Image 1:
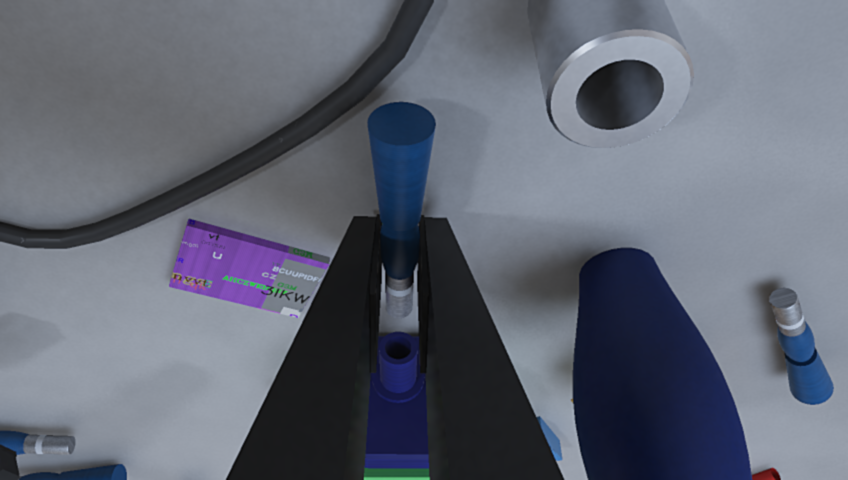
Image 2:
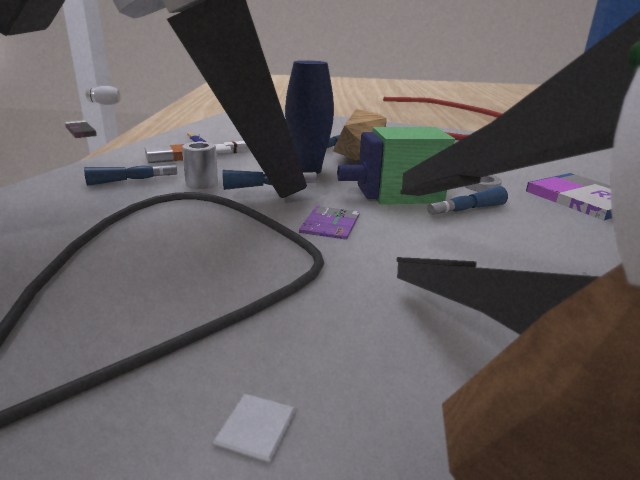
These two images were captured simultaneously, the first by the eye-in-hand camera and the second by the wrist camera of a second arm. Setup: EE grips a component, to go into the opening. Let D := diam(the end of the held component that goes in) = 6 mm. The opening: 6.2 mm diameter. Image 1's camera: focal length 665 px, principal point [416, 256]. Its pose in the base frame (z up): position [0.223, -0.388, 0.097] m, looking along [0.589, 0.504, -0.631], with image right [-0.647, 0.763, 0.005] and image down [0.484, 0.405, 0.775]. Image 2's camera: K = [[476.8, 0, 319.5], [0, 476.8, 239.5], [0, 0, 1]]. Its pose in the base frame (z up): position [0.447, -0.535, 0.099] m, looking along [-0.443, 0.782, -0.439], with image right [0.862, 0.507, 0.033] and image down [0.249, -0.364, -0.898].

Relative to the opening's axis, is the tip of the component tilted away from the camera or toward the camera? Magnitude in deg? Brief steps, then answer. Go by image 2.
If it were straight, the component would be seen about 82° from end-on
It's seen about 82° from end-on
Its tail end leans 82 - 82 = 0°
=> 0°
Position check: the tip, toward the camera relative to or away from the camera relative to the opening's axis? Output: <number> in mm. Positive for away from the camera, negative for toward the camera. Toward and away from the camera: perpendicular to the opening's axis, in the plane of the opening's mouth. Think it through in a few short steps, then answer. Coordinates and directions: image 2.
Image 2: tip at [316, 177], opening at [338, 173]
Image 1: tip at [399, 307], opening at [398, 347]
Let g be the gap along the axis, d the offset away from image 2's camera, and s the offset downward in image 2
s ≈ 2.2 mm
In image 2 it looks 12.8 mm out along the axis: 0.98 g + 0.19 d = 12.8
In image 1 it looks 0.2 mm across the axis (right is positive): 0.95 d - 0.31 s = 0.2
Solving: g = 12.9 mm, d = 0.9 mm
=> 0.9
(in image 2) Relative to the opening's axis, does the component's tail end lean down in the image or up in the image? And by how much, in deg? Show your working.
Tip at [316, 177]
50 mm back along its center line: [225, 179]
If it were straight, that would be at [225, 179]
The difference has a component of 0.7 px down in the image
At about 1.84 px/mm, that's 0.7 / 1.84 = 0.4 mm
Its tail end leans asin(0.4 / 50) = 0° that way
=> 0°
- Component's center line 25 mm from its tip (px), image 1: [400, 232]
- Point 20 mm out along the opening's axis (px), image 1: [398, 297]
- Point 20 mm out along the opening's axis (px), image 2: [303, 173]
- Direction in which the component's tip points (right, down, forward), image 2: [0.99, -0.04, 0.14]
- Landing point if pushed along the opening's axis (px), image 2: [338, 177]
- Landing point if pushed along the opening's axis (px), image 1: [399, 339]
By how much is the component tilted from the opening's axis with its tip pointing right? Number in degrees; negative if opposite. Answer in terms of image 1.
0
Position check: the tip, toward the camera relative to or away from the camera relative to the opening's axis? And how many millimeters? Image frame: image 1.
Away, 2.4 mm
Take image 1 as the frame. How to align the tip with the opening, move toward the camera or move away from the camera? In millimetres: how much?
Toward, 2.4 mm
